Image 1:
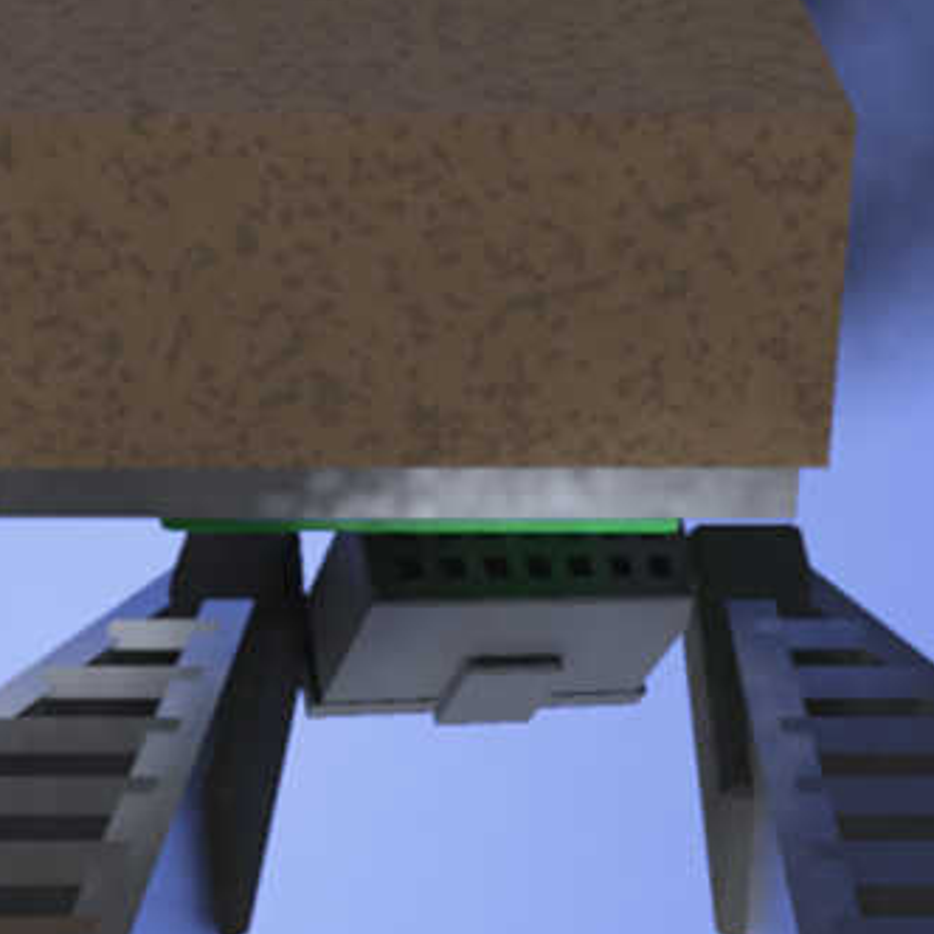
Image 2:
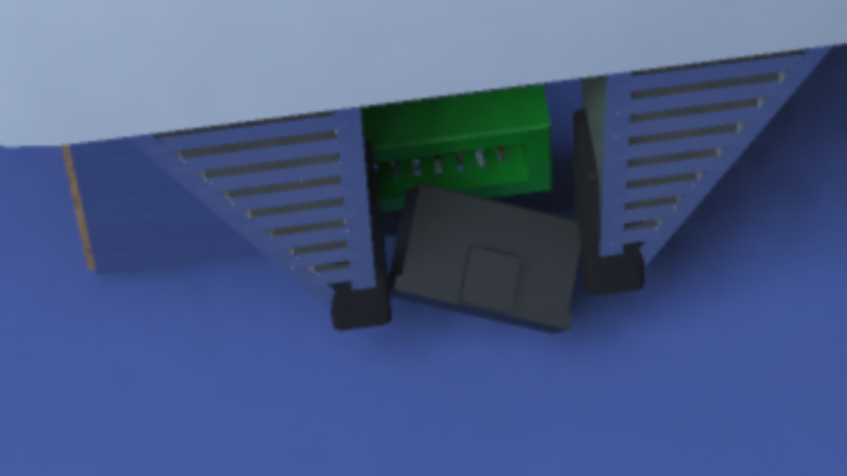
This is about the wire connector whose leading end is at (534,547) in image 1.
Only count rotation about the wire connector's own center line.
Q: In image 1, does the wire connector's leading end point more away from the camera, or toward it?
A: Toward
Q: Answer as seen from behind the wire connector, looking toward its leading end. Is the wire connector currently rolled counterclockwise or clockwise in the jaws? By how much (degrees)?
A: 13° clockwise
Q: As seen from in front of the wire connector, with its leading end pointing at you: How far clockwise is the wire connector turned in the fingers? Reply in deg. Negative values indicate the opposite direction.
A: -13
